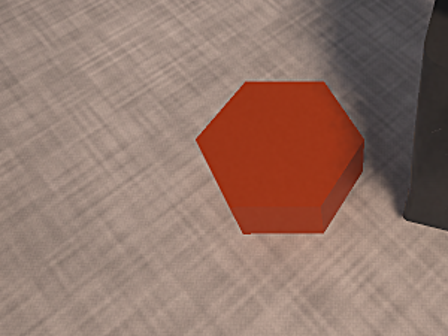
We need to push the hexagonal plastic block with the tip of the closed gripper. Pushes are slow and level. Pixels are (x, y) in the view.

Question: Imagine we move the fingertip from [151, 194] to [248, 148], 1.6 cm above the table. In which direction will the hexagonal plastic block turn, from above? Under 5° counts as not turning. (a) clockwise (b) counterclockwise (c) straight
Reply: a
